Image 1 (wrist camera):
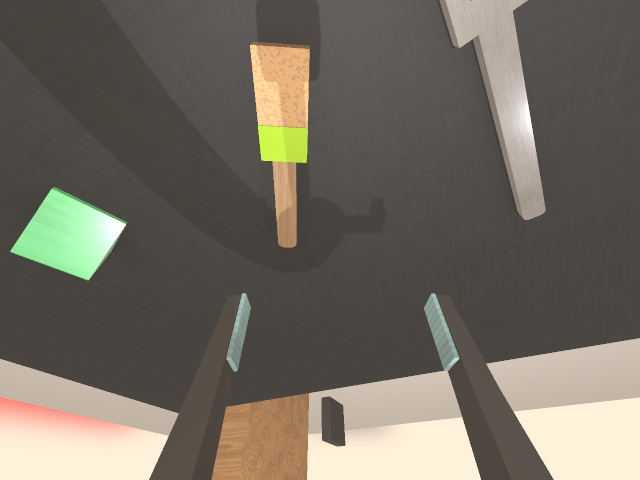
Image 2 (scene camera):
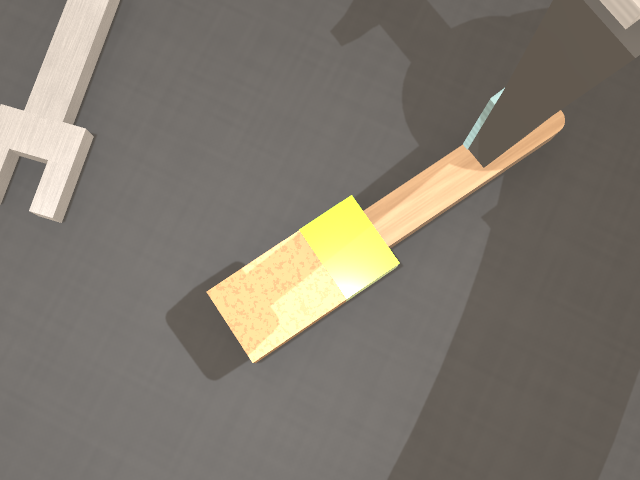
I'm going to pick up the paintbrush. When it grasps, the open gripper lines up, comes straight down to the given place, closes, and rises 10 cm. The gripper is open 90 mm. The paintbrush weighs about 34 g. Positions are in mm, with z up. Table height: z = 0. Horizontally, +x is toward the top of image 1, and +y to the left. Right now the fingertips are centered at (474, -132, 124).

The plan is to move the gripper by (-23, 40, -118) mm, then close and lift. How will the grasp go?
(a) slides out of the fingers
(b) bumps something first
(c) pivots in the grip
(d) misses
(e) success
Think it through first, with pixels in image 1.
Open fingertips: (233, 201) and (335, 201)
Their height above the table: 6 mm
Way in: clear.
The fingers overlap it by 6 mm from their tips.
Width at the pads: 18 mm
Once gripped, the pads press on it head-on.
Weight: about 34 g
Center of mass: (284, 158), 41 mm horizontally from the middle of where it's gripped
The pads can hold that.
Answer: e
